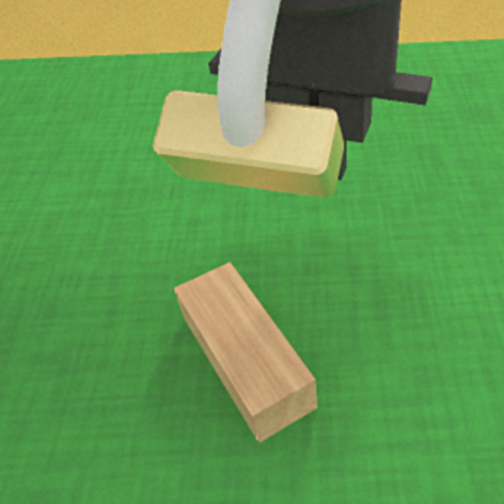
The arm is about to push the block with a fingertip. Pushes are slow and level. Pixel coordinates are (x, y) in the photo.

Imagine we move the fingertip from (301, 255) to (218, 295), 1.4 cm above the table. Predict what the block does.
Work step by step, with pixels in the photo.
In the photo, it goes mostly left.
The center of mass is at (243, 346).
The push's line passes above the center of mass.
Pushing left, above the center of mass, turns it counterclockwise.
Answer: It slides, and turns counterclockwise by about 20° (seen from above).
